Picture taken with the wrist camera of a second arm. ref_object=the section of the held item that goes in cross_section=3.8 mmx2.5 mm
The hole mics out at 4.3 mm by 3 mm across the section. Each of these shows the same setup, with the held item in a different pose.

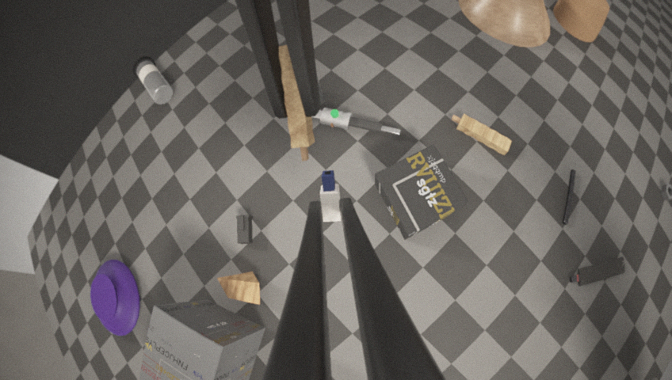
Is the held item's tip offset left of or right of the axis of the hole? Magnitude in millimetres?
Left, 9.5 mm

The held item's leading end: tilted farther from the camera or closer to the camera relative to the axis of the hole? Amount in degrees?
Closer, 6°

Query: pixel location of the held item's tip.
[305, 159]

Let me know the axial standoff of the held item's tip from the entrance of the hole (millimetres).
7.4 mm

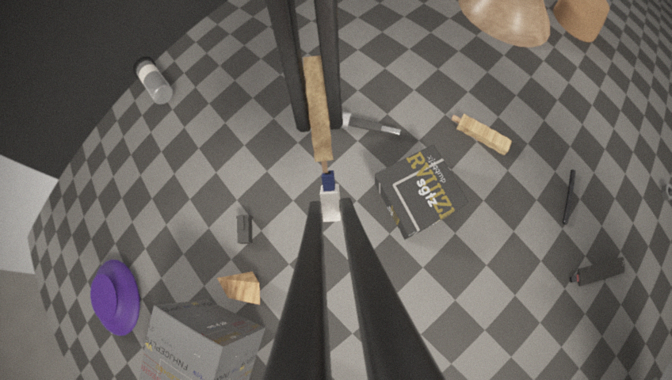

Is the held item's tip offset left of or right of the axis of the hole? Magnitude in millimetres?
Left, 1.1 mm

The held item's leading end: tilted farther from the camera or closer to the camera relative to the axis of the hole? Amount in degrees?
0°

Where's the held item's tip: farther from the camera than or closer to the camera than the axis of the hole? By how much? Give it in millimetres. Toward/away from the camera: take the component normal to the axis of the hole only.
Closer, 0.5 mm

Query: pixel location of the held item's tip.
[325, 171]

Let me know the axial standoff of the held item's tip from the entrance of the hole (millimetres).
1.1 mm

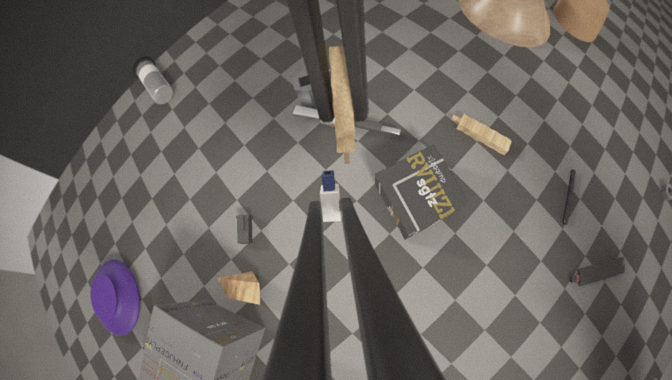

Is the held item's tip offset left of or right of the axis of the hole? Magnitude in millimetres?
Right, 9.4 mm

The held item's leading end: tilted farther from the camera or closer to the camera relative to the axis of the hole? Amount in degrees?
Farther, 2°

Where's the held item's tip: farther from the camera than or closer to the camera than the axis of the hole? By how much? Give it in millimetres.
Closer, 0.5 mm

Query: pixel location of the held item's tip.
[346, 162]

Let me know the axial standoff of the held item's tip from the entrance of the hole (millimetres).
4.4 mm

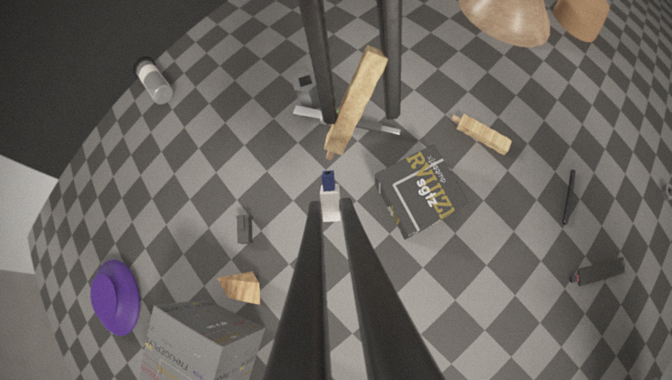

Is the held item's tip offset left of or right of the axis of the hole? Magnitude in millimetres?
Right, 1.3 mm

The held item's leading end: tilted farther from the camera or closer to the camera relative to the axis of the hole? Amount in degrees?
Farther, 19°

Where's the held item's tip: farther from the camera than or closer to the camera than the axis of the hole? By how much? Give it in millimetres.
Closer, 1.5 mm

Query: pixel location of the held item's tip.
[328, 157]

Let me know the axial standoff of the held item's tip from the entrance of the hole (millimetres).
8.1 mm

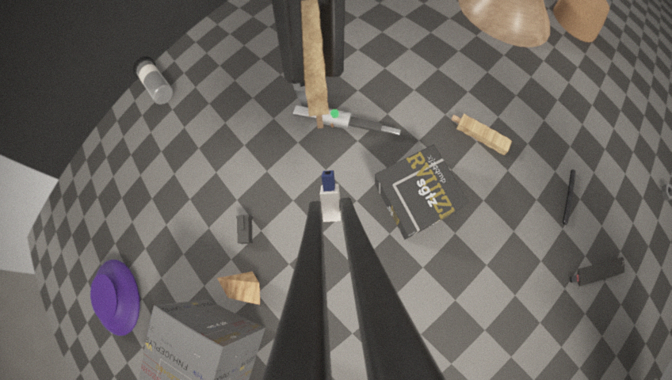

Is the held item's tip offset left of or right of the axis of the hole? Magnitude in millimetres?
Left, 1.0 mm

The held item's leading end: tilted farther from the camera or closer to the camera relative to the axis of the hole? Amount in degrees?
Farther, 9°

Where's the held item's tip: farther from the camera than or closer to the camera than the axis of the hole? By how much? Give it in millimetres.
Closer, 5.6 mm

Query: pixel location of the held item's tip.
[320, 126]

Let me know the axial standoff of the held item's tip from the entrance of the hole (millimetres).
23.6 mm

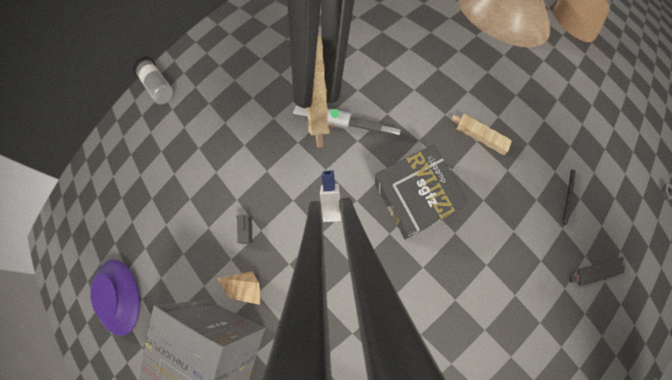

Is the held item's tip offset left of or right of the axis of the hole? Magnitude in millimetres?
Left, 2.2 mm

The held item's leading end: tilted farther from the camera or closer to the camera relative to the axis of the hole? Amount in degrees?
Closer, 3°

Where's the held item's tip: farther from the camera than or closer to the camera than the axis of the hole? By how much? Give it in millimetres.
Farther, 8.9 mm

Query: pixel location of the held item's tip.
[320, 146]

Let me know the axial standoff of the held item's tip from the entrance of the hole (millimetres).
10.6 mm

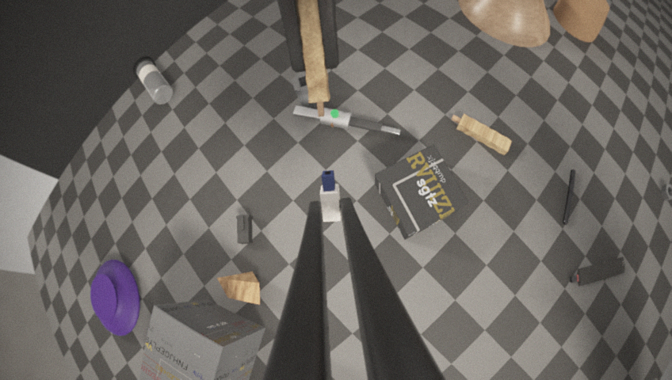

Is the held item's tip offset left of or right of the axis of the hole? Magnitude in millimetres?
0.0 mm

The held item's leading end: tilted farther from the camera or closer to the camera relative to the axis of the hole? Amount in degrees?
0°

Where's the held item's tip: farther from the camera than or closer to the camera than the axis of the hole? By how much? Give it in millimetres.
0.0 mm

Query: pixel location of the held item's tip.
[321, 116]

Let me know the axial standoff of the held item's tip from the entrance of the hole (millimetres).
27.2 mm
